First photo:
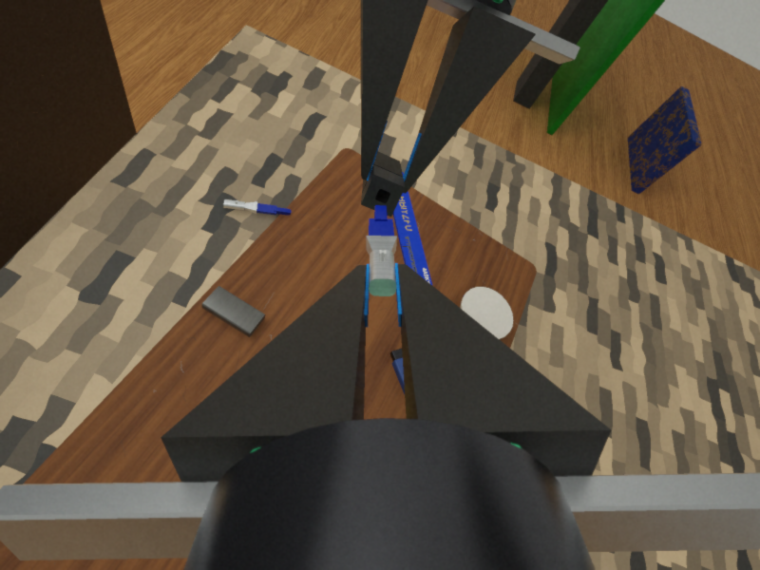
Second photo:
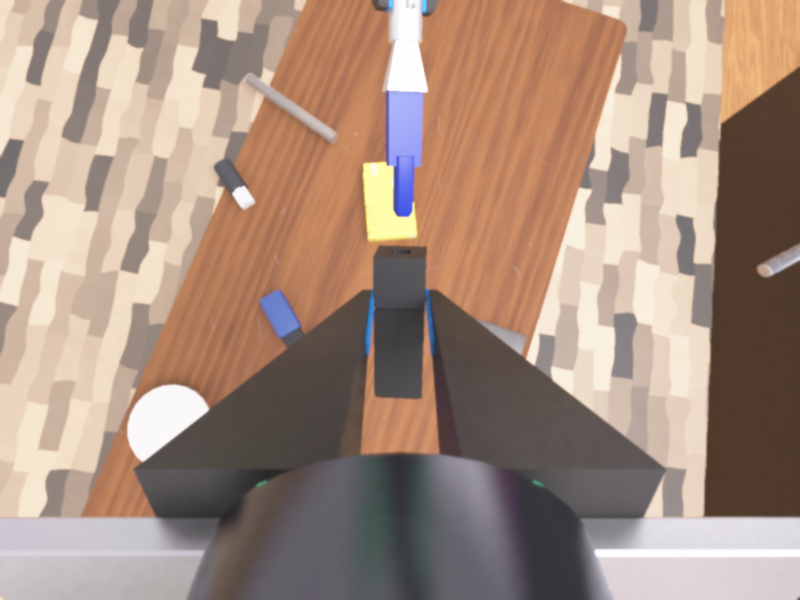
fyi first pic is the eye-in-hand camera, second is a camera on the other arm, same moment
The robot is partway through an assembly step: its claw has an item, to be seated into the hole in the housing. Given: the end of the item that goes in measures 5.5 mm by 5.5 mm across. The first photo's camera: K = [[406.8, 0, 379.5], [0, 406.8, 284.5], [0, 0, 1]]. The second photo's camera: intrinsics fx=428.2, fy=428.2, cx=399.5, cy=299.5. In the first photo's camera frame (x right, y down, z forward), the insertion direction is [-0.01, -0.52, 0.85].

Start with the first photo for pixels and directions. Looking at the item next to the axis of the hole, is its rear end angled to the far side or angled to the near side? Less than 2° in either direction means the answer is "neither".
neither
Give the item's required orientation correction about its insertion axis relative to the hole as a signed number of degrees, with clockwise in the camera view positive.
21°
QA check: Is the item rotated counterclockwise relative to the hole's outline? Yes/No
Yes
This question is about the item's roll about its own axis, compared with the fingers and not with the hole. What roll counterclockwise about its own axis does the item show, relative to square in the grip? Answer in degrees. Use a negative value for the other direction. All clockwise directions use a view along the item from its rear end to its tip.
-3
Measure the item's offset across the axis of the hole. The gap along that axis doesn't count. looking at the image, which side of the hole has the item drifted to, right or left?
left
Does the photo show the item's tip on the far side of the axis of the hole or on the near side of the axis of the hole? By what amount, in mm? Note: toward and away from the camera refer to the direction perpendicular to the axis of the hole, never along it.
far side, 2.7 mm
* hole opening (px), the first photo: x=382, y=196
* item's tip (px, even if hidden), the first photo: x=380, y=209
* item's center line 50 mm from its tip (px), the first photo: x=381, y=259
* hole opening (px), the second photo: x=401, y=251
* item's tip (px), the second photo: x=402, y=216
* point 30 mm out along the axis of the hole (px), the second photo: x=402, y=152
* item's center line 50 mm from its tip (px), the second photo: x=405, y=36
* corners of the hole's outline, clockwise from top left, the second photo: x=392, y=249, x=411, y=249, x=410, y=254, x=391, y=253
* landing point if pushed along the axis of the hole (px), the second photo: x=402, y=249
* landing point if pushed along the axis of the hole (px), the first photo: x=380, y=201
